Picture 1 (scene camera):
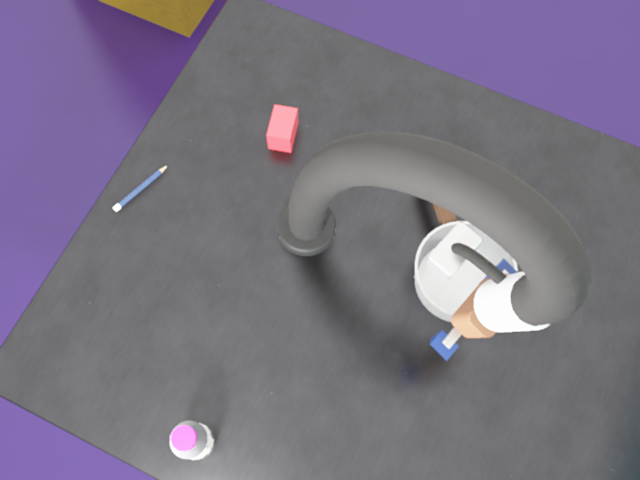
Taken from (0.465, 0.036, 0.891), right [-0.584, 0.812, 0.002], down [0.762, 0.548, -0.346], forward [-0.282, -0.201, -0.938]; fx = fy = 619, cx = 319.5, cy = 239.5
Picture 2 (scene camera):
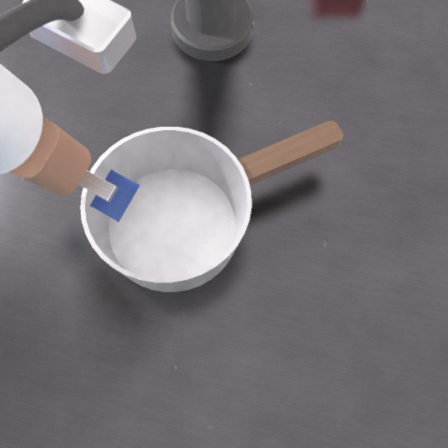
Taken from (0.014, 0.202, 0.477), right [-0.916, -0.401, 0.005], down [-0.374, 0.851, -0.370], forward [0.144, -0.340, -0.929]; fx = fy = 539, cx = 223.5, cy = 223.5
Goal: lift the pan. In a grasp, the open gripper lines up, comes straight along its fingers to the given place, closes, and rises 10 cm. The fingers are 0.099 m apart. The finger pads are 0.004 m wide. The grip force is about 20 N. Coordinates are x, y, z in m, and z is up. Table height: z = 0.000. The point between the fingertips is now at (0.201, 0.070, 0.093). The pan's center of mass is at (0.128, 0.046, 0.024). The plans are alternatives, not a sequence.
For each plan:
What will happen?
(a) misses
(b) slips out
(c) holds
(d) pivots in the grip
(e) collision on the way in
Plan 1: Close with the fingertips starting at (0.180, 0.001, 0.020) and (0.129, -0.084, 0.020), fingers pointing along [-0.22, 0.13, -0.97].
e
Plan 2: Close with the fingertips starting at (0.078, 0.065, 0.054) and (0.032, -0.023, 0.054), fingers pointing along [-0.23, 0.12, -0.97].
d
